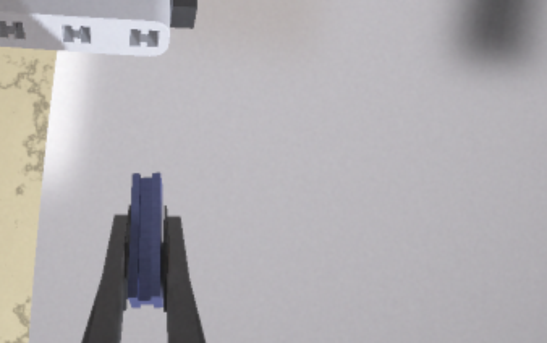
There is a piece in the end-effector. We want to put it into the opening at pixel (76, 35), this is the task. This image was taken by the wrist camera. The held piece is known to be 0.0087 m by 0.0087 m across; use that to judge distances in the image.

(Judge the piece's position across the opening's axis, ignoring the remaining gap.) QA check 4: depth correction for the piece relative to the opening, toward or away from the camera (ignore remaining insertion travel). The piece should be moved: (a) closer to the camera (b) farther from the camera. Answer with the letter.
a
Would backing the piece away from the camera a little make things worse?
Yes
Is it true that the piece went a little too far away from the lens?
Yes
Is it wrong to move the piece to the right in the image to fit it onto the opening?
Yes
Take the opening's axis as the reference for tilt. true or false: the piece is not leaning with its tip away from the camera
false
